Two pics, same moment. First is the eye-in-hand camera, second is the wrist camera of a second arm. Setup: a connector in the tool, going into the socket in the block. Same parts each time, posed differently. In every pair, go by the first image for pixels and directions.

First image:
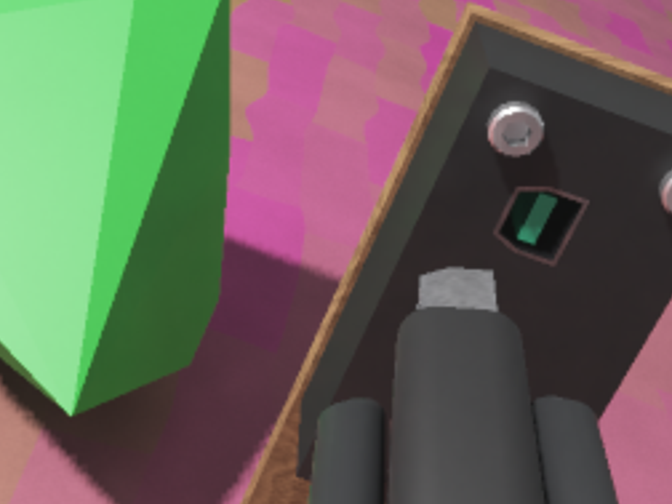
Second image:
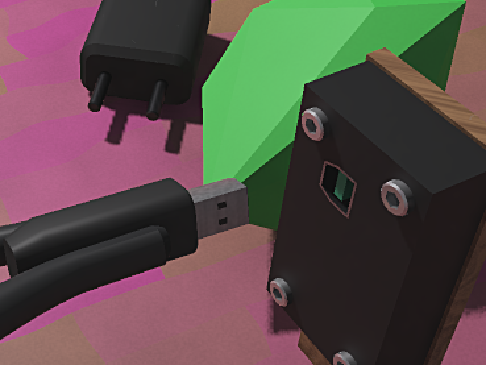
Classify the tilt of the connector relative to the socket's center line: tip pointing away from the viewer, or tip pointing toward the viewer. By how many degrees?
3.8 degrees away

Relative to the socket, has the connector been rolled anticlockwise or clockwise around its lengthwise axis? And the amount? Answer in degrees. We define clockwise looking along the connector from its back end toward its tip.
18.6 degrees anticlockwise

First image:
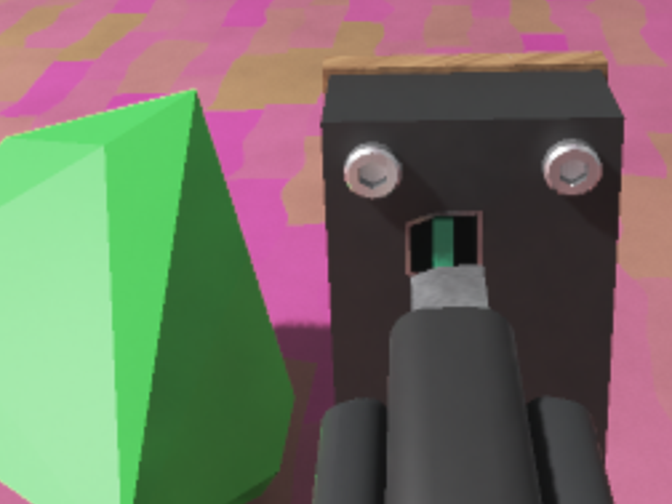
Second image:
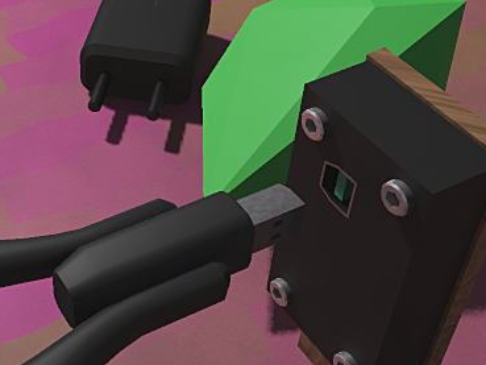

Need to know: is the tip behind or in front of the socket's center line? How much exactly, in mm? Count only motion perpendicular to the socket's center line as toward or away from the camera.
0 mm

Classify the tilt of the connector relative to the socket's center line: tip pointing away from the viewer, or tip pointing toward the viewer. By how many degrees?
0.0 degrees

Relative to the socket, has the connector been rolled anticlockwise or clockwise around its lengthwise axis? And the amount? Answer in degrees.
0.0 degrees

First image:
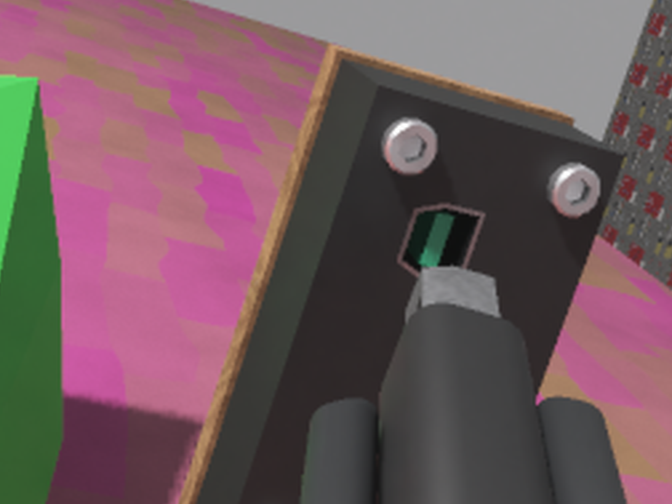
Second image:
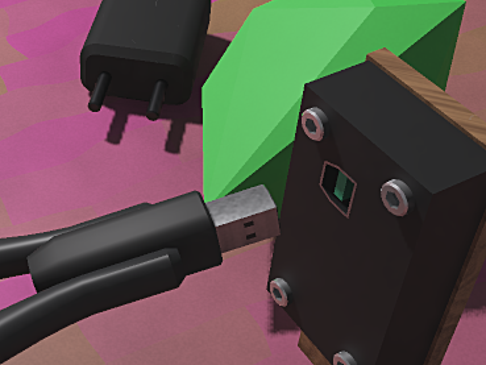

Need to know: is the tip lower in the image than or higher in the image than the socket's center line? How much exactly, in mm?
1 mm lower

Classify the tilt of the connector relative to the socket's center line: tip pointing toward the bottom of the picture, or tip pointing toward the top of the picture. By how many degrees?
7.4 degrees up

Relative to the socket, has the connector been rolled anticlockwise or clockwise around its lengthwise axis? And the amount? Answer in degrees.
2.6 degrees anticlockwise

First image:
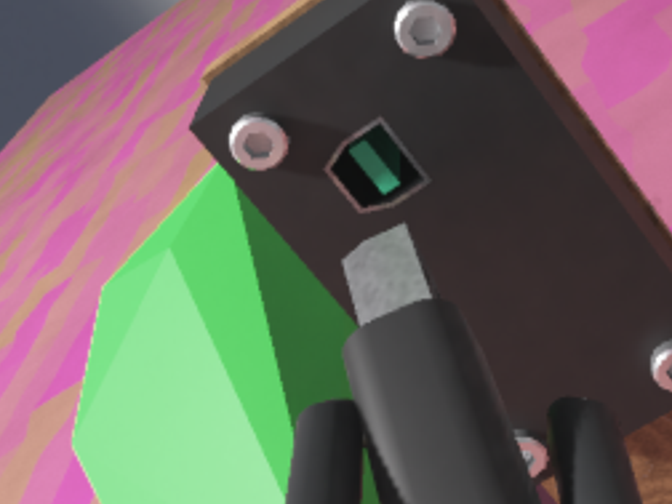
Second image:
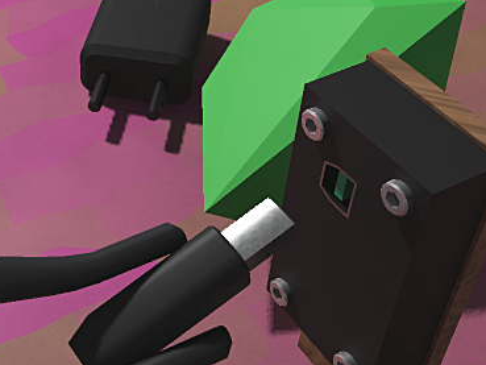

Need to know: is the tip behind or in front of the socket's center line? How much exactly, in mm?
5 mm behind

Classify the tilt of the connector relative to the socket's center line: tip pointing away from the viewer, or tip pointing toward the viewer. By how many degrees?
14.8 degrees toward

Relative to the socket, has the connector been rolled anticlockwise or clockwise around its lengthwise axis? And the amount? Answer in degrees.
13.3 degrees clockwise
